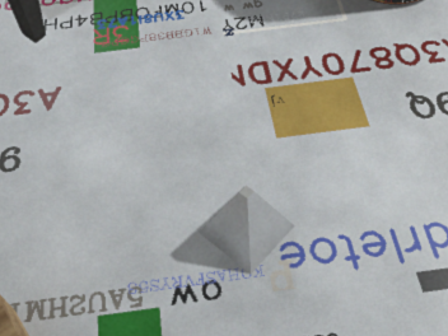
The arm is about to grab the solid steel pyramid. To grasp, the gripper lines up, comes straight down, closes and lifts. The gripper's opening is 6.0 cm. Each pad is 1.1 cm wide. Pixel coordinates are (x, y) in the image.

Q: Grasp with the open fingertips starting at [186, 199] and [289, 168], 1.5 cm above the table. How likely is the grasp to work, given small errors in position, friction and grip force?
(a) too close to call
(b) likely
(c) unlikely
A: c
